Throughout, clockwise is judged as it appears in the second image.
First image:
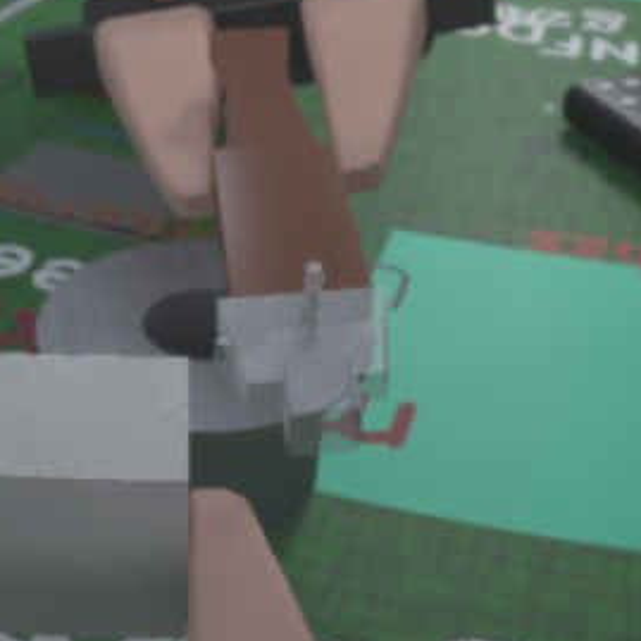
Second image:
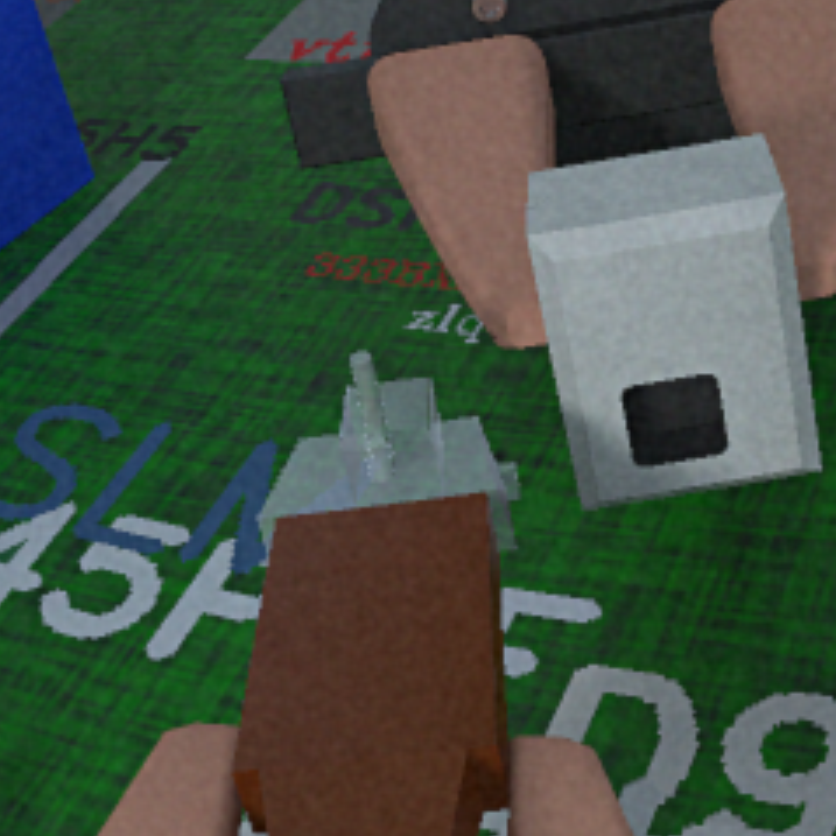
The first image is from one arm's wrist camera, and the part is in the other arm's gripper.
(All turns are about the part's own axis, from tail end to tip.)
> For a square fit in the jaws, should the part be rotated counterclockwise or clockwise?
Clockwise
